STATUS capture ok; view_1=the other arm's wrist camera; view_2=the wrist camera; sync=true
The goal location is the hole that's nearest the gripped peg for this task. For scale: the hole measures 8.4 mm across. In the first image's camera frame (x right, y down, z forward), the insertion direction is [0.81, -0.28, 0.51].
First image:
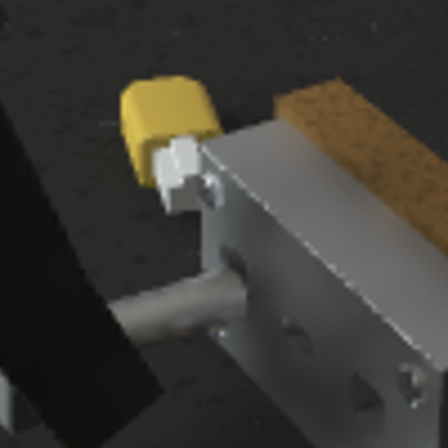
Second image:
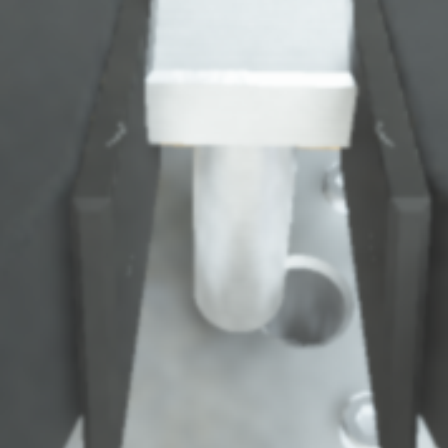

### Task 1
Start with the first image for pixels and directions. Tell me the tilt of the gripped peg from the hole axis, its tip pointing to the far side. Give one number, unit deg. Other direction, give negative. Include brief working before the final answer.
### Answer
Tip at [233, 292]
10 mm back along its center line: [176, 311]
If it were straight, that would be at [175, 313]
The difference has a component of 1.7 px to the near side
At about 2.4 px/mm, that's 1.7 / 2.4 = 0.7 mm
Its back end leans asin(0.7 / 10) = 4° that way, so its tip points to the far side
=> +4
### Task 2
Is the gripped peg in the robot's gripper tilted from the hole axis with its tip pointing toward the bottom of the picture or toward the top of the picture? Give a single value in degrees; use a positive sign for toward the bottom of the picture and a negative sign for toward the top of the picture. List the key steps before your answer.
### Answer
Tip at [233, 292]
10 mm back along its center line: [176, 311]
If it were straight, that would be at [175, 313]
The difference has a component of 2.3 px toward the top of the picture
At about 6.7 px/mm, that's 2.3 / 6.7 = 0.3 mm
Its back end leans asin(0.3 / 10) = 2° that way, so its tip points toward the bottom of the picture
=> +2
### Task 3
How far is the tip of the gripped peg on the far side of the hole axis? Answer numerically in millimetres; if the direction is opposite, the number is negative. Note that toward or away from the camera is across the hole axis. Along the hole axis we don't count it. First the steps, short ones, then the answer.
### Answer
The first image: tip at [233, 292], hole at [234, 272]
The second image: tip at [239, 290], hole at [301, 301]
Let g be the gap along the axis, d the offset away from the first image's camera, and s the offset downward in the first image
s ≈ 2.9 mm
In the first image it looks 1.1 mm out along the axis: 0.92 g + 0.39 d = 1.1
In the second image it looks -5.7 mm across the axis (right is positive): 0.64 d - 0.77 s = -5.7
Solving: g = 3.5 mm, d = -5.4 mm
=> -5.4
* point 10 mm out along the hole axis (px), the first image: [177, 292]
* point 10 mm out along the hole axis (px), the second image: [312, 238]
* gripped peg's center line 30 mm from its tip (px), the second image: [248, 88]
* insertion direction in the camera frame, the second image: [-0.06, 0.73, 0.68]
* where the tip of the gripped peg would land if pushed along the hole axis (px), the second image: [237, 311]
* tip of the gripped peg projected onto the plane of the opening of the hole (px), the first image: [253, 285]
